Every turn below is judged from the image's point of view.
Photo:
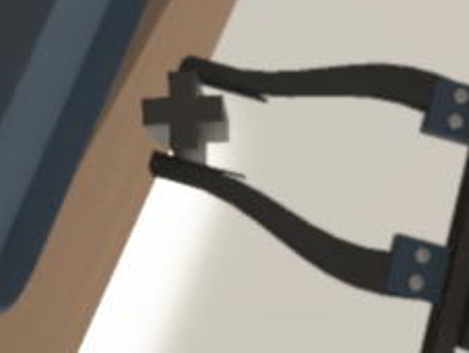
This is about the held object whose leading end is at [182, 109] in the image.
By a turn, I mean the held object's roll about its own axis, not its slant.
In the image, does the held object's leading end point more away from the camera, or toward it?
toward

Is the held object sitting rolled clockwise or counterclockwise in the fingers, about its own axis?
counterclockwise
